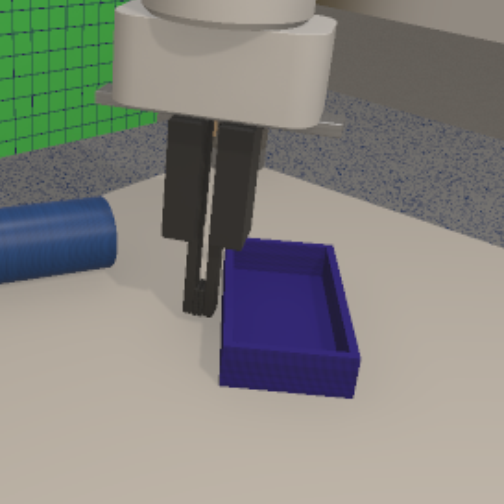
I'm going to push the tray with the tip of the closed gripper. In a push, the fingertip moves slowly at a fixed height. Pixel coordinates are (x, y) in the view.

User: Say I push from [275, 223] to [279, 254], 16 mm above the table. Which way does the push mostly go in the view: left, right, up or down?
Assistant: down

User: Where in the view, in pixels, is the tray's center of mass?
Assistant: [281, 313]

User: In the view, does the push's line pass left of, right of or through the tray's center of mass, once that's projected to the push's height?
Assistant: Through it

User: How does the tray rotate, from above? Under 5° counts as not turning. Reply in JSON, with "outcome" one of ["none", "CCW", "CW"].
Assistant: {"outcome": "none"}
